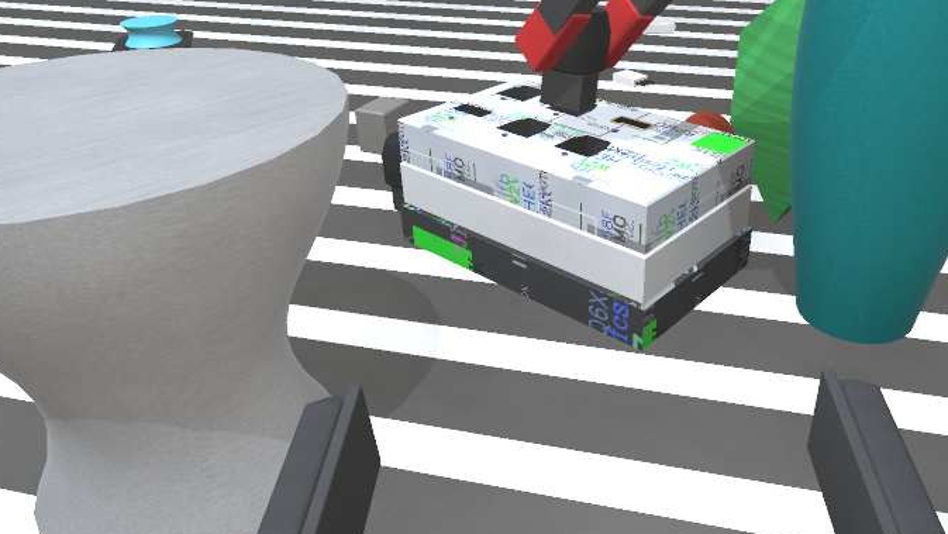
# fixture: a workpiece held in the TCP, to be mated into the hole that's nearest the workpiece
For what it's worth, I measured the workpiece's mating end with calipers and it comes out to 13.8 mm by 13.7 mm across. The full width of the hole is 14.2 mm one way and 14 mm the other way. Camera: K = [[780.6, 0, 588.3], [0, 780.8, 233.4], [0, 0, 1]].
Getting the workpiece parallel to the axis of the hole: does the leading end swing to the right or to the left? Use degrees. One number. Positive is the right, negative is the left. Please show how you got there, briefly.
Leading end at (570, 104)
20 mm back along its center line: (578, 37)
If it were straight, that would be at (570, 38)
The difference has a component of 7.5 px to the right
At about 3.43 px/mm, that's 7.5 / 3.43 = 2.2 mm
Its top leans asin(2.2 / 20) = 6° that way, so its leading end points to the left
Answer: +6
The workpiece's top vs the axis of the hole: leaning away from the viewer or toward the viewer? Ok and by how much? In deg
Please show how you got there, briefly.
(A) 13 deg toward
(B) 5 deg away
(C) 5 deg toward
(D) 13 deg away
If it were straight, the workpiece would be seen about 71° from end-on
It's seen about 76° from end-on
Its top leans 76 - 71 = 5° away from the viewer, so its leading end points toward the viewer
Answer: B
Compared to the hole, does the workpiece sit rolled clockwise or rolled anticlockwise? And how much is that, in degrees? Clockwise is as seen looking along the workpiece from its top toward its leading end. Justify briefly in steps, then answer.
Across its leading end, its midline runs from (551, 99) to (590, 109)
Matched to the hole, that would run from (553, 99) to (588, 109)
So it's rolled about 9° anticlockwise
Answer: anticlockwise, 9 deg
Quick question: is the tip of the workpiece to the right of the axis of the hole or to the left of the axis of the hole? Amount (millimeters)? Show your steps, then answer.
Leading end at (570, 104), hole at (585, 145)
Gap along the axis ≈ 12.6 mm
Pushed straight in, it lands at (570, 143)
Its miss has a component of 14.3 px to the left
Scale that way ≈ 3.23 px/mm
Offset = 14.3 / 3.23 = 4.4 mm
Answer: left, 4.4 mm
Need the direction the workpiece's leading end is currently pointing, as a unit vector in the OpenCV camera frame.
[-0.12, 0.91, 0.39]
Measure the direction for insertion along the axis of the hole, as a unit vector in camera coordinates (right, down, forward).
[-0.01, 0.88, 0.48]
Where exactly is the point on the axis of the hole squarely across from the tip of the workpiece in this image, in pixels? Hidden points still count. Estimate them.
(585, 105)
